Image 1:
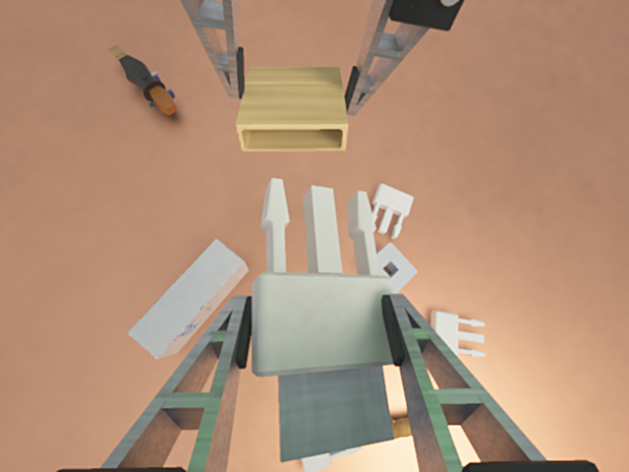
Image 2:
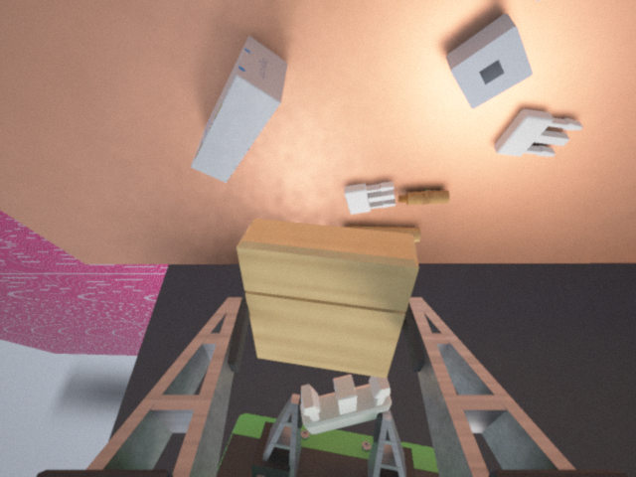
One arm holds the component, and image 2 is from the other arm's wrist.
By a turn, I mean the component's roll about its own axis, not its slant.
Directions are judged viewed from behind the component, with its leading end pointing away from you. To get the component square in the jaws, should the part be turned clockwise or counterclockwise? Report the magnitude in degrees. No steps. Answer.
20.4° counterclockwise
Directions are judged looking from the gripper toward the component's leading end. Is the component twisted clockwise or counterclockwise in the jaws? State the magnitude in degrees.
20.4° clockwise
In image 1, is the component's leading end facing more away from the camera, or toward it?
Away
